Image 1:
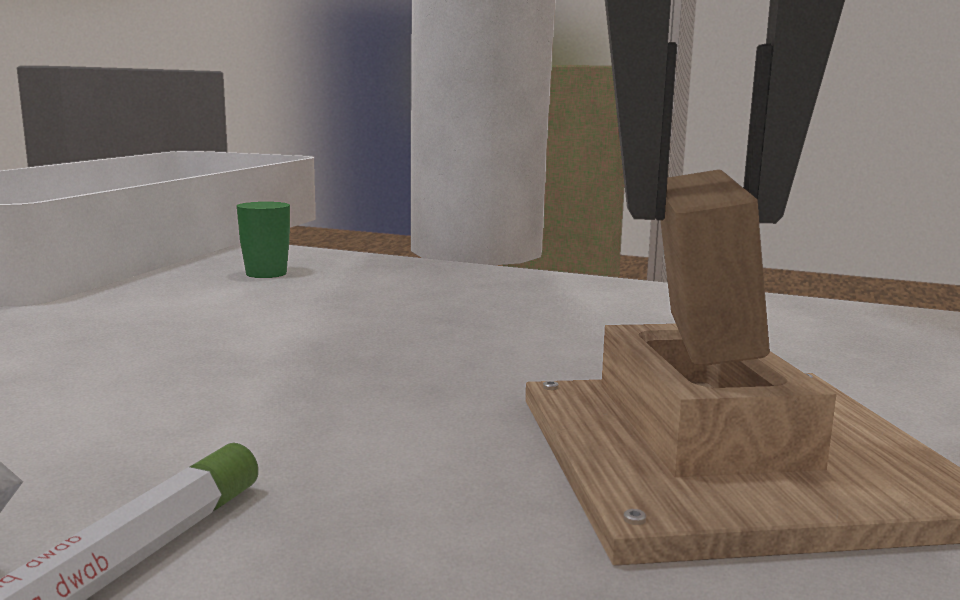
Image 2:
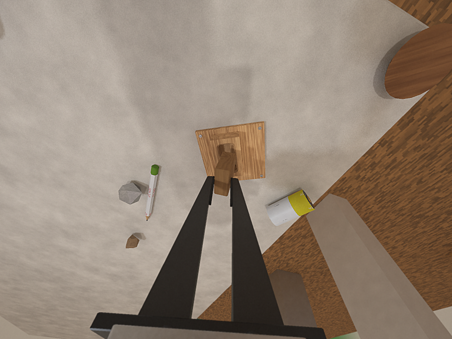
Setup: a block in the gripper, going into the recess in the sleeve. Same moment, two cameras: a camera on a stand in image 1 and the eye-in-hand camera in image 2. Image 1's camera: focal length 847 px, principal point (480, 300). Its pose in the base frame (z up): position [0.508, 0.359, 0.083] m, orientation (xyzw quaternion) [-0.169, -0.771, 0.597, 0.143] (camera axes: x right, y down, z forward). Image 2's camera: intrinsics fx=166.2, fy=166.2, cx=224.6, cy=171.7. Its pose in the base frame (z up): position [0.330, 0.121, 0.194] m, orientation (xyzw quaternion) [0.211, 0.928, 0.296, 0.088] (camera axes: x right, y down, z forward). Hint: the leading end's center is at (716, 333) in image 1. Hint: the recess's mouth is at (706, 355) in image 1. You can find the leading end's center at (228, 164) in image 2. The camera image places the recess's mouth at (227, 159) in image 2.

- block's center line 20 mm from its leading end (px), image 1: (707, 248)
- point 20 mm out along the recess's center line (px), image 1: (714, 271)
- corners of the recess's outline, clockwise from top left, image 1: (643, 332), (710, 331), (782, 382), (702, 385)
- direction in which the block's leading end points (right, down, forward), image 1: [0.17, 0.94, 0.29]
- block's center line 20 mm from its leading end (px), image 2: (224, 175)
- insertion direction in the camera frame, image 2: [0.04, -0.59, 0.81]
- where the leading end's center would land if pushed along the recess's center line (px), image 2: (228, 162)
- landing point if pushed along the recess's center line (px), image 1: (713, 360)

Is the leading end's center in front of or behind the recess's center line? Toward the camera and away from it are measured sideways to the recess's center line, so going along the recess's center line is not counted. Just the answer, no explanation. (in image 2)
behind

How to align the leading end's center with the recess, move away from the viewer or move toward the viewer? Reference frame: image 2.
toward

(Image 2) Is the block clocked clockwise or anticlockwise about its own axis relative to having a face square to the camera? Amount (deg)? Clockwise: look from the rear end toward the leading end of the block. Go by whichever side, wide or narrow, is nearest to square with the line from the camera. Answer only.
12° anticlockwise

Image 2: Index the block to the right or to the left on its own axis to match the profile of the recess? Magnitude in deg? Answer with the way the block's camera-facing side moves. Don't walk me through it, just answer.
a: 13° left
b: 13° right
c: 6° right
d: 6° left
a

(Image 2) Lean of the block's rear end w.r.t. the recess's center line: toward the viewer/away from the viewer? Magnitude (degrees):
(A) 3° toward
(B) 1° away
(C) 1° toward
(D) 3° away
D

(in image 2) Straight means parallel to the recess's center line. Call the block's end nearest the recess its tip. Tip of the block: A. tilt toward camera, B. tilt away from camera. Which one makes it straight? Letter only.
B

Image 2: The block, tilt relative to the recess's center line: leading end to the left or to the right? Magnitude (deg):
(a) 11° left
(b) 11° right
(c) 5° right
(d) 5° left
b

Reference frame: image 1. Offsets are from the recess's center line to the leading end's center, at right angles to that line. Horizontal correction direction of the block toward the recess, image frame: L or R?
L

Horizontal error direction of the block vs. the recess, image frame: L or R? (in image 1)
R
